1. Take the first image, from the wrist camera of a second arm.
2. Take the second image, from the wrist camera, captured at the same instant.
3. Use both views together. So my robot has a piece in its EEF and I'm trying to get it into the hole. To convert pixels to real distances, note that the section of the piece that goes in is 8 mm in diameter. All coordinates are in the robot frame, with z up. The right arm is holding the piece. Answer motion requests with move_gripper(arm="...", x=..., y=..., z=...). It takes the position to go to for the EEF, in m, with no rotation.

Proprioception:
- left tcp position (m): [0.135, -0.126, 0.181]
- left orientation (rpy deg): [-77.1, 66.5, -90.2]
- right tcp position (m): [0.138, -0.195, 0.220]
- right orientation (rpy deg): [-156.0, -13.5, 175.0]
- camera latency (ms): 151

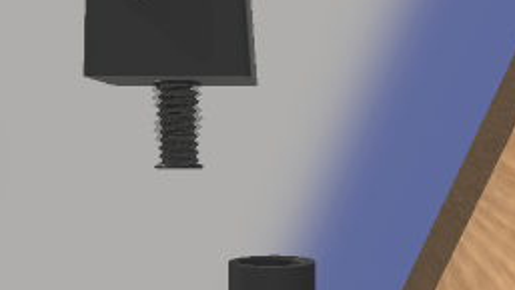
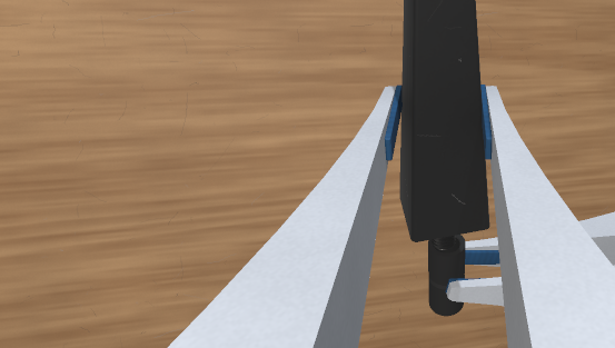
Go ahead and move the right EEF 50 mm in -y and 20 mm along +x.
move_gripper(arm="right", x=0.158, y=-0.245, z=0.220)
